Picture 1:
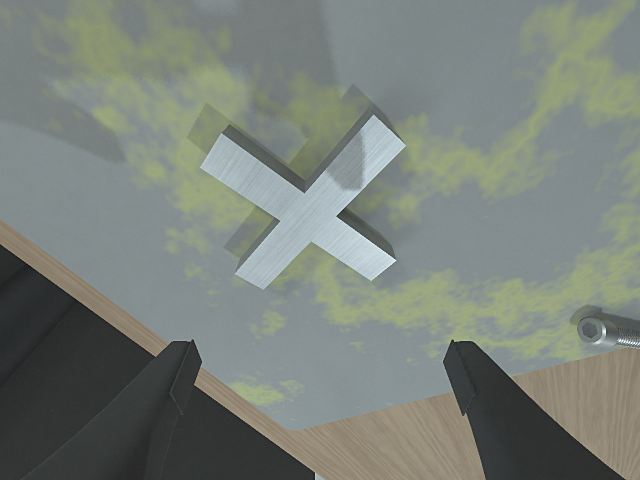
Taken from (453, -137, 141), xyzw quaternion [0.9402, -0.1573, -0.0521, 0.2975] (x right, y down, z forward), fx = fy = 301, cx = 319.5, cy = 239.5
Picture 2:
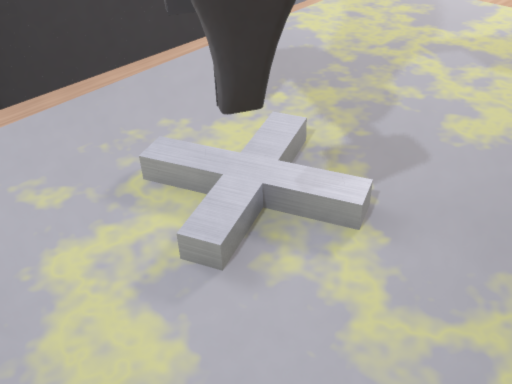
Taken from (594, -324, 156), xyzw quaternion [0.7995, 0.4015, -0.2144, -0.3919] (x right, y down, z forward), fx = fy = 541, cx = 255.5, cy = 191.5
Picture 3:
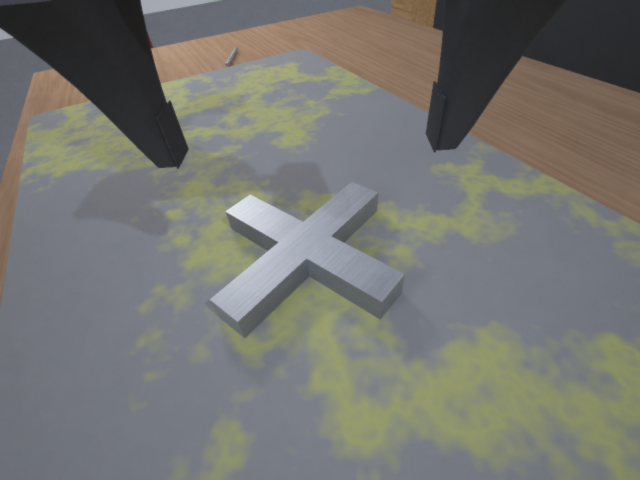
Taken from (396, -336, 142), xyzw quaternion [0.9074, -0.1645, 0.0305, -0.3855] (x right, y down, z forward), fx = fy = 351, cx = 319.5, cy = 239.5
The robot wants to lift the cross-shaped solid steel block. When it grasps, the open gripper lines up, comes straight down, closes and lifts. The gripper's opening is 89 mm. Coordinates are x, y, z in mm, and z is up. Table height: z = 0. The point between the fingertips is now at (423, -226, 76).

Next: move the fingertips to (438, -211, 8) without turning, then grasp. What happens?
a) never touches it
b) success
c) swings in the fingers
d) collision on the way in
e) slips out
b

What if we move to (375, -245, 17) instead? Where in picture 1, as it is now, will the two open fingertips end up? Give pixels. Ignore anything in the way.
(178, 297) and (331, 297)

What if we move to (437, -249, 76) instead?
(260, 377) and (488, 378)

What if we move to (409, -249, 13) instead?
(235, 282) and (389, 282)

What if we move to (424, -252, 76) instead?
(235, 386) and (455, 387)
